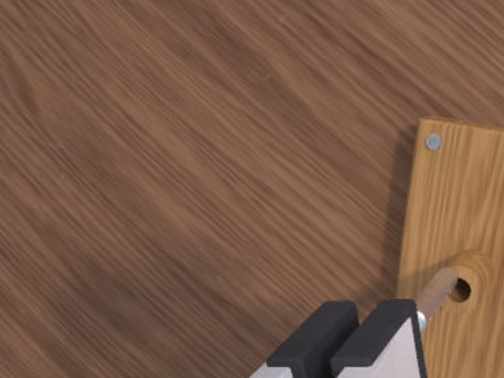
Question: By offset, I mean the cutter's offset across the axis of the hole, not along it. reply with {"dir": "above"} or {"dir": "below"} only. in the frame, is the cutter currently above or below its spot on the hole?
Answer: {"dir": "above"}
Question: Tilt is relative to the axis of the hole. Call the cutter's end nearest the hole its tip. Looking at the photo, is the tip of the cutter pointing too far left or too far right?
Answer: It's pointing too far right.
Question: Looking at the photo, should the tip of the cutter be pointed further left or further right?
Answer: It should be pointed further left.
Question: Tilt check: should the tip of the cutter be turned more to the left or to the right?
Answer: left
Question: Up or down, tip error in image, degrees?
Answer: Up 4°
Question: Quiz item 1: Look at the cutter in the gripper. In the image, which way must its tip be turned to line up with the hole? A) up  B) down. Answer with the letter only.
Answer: B
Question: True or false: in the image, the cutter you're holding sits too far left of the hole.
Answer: True
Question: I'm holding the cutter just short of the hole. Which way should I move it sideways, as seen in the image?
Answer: Right.
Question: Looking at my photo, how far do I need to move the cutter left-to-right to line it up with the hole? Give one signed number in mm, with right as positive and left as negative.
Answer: +2.4 mm
